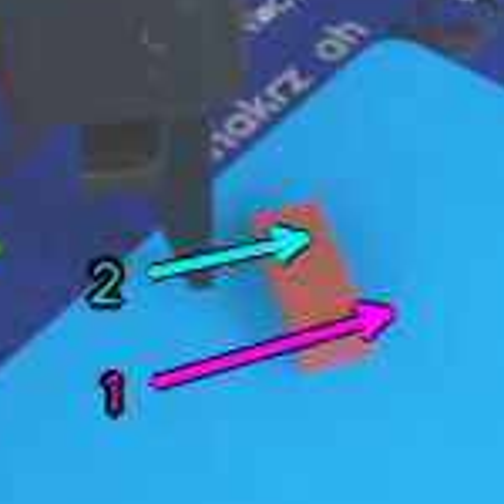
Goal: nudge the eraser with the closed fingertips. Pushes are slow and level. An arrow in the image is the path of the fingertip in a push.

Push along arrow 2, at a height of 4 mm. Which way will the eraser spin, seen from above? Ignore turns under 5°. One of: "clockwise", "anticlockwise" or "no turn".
clockwise
